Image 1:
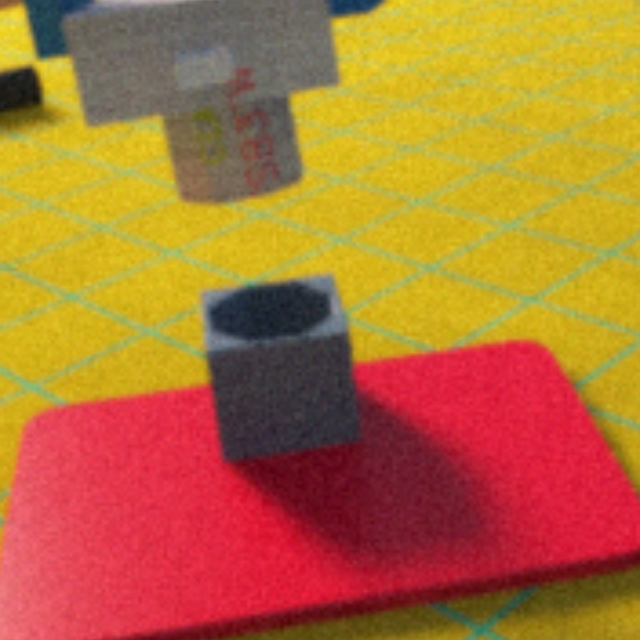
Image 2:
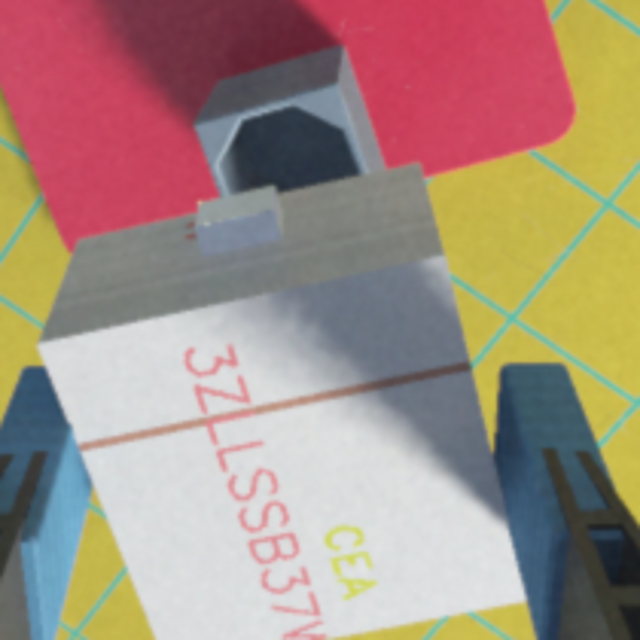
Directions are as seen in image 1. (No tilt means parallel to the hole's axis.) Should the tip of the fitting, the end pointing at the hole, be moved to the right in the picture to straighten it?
No
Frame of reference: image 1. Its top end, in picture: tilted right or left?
left
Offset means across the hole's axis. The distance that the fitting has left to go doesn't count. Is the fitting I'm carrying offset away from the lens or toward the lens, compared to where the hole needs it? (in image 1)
It's offset away from the lens.
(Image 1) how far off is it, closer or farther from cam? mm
farther, 5 mm
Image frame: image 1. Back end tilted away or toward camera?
away
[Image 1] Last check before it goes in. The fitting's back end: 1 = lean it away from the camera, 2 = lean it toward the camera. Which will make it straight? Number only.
2
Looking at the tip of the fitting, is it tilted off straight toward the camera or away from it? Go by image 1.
Toward
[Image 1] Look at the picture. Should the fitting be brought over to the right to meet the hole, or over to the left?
right
